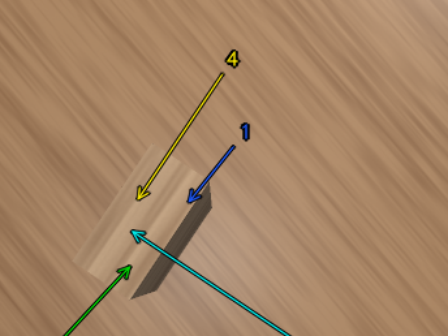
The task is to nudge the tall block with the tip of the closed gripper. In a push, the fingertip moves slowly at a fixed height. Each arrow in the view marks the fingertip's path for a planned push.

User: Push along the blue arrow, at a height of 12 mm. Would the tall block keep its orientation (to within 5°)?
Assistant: Yes.

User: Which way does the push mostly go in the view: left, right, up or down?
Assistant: down

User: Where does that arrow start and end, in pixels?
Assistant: From [233, 146] to [189, 201]
